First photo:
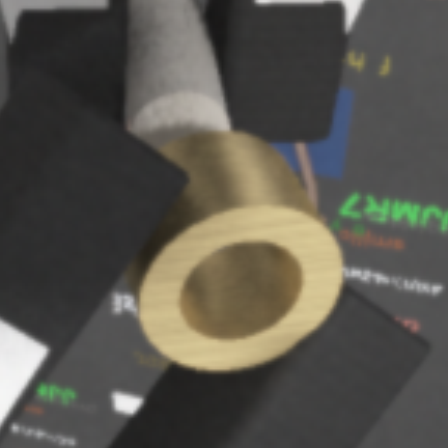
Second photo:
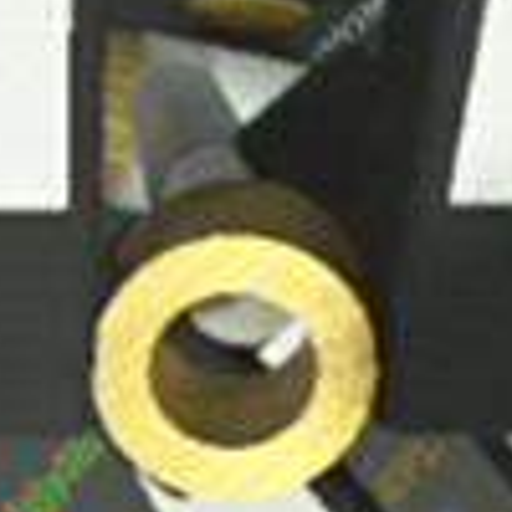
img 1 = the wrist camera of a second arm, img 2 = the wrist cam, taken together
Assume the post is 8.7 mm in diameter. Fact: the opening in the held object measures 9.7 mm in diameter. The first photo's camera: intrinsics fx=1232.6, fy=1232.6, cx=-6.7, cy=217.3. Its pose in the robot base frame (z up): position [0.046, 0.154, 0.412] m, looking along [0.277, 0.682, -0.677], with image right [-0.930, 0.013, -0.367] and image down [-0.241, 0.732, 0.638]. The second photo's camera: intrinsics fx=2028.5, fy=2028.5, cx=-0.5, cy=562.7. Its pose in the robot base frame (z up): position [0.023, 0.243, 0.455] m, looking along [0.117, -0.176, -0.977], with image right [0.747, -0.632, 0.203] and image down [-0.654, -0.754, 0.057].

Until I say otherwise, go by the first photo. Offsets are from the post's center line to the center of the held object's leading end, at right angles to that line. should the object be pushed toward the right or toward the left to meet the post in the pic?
toward the left

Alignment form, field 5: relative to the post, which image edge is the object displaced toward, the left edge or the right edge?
Right edge

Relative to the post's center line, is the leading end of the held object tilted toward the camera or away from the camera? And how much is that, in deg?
Away, 2°

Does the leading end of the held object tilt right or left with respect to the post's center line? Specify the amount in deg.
Left, 10°

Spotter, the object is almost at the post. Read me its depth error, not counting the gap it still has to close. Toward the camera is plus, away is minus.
-1 mm

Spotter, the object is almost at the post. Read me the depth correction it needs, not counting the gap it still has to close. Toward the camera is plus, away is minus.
+1 mm

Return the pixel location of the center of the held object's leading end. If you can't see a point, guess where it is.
(202, 210)

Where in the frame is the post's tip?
(180, 133)

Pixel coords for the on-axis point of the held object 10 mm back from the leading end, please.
(237, 284)

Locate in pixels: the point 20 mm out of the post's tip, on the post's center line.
(206, 286)

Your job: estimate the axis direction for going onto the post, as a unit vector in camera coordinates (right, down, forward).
[0.02, -0.64, 0.77]

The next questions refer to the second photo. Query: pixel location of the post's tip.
(246, 278)

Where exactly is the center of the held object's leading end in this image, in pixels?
(233, 304)

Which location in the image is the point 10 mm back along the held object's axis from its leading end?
(232, 366)

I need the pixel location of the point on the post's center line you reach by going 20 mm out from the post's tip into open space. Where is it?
(273, 346)

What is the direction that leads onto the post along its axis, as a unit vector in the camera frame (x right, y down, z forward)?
[0.04, -0.32, 0.95]

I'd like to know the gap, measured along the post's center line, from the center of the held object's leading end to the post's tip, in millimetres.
9 mm

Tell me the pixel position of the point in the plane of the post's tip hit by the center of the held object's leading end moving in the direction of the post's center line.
(223, 274)

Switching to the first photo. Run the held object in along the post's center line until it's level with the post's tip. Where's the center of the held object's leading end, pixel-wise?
(190, 143)

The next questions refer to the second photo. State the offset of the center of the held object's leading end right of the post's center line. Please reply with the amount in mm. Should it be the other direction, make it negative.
-1

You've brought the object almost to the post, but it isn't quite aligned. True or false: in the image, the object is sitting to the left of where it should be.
True
